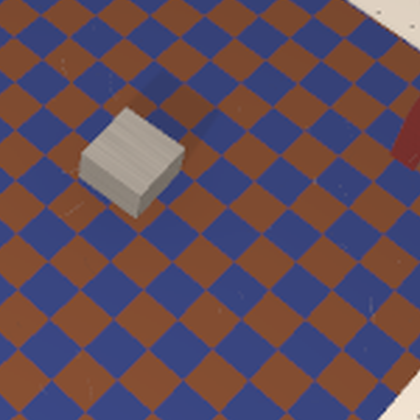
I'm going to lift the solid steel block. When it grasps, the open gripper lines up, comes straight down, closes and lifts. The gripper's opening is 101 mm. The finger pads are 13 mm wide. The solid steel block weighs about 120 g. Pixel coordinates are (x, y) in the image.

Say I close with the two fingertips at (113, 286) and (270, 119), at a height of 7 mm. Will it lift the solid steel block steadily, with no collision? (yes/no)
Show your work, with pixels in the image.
Way in: clear.
Between the pads: nothing. They close 7 mm to the side of it.
Answer: no
